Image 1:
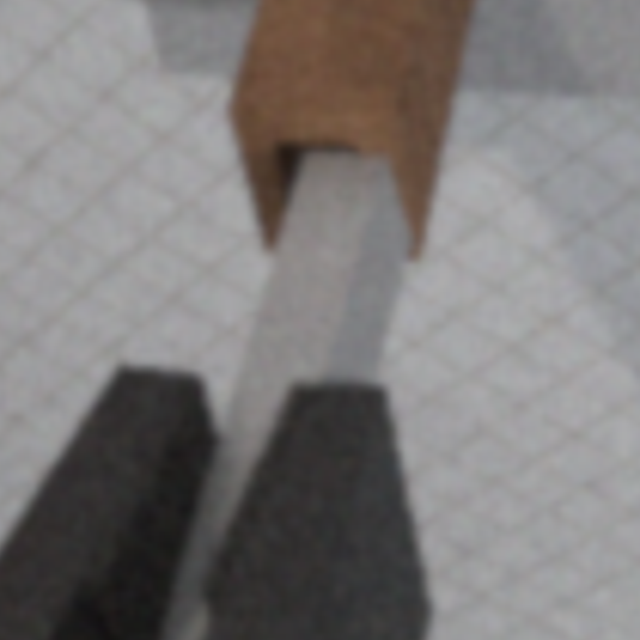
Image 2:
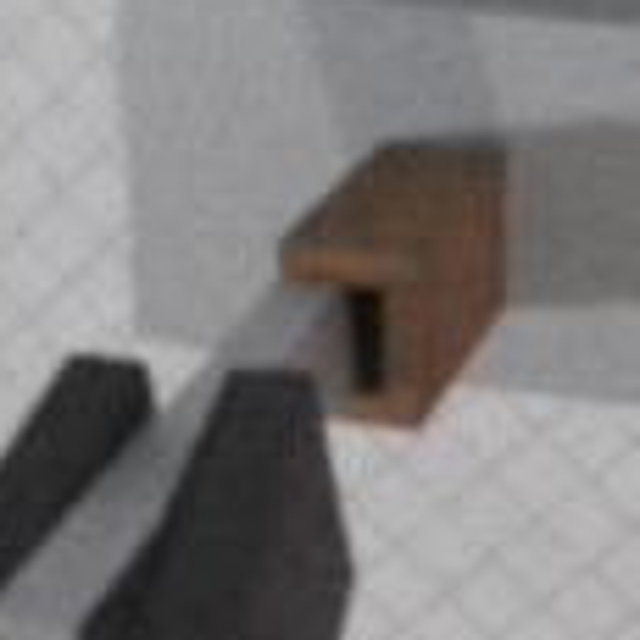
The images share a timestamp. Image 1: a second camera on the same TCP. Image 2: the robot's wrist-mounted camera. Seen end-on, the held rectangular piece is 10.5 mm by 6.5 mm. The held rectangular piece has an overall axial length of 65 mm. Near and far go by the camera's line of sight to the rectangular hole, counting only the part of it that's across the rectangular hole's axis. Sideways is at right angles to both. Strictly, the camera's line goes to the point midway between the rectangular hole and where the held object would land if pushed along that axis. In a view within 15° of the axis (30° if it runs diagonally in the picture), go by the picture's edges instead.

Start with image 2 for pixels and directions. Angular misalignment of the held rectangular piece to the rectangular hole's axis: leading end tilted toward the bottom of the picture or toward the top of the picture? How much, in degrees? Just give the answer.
0°
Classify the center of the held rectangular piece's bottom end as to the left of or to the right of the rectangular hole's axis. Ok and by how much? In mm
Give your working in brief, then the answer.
Leading end at [314, 334], rectangular hole at [346, 339]
Gap along the axis ≈ 0.3 mm
Pushed straight in, it lands at [315, 333]
Its miss has a component of 30.7 px left
Scale that way ≈ 10.42 px/mm
Offset = 30.7 / 10.42 = 2.9 mm
Answer: left, 2.9 mm
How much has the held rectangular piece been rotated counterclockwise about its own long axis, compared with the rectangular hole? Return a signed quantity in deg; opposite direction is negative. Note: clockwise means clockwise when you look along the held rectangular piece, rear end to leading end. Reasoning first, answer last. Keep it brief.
Across its leading end, its midline runs from [280, 332] to [348, 336]
Matched to the rectangular hole, that would run from [280, 330] to [348, 338]
So it's rolled about 4° counterclockwise
Answer: 4
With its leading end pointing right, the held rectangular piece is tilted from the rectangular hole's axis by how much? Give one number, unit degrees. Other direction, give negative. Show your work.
Leading end at [314, 334]
50 mm back along its center line: [119, 588]
If it were straight, that would be at [92, 581]
The difference has a component of 26.2 px right
At about 12.99 px/mm, that's 26.2 / 12.99 = 2.0 mm
Its rear end leans asin(2.0 / 50) = 2° that way, so its leading end points left
Answer: -2
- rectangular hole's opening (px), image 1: [324, 191]
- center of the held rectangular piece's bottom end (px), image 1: [360, 198]
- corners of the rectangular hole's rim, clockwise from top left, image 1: [271, 142], [356, 147], [376, 238], [294, 232]
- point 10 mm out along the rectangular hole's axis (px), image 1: [301, 288]
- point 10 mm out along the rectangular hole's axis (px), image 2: [311, 380]
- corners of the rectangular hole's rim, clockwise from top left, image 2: [309, 278], [382, 288], [384, 398], [311, 388]
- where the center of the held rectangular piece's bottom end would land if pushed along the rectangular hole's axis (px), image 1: [360, 195]
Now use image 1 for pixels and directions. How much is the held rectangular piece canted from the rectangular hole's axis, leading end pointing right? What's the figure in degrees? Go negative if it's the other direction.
2
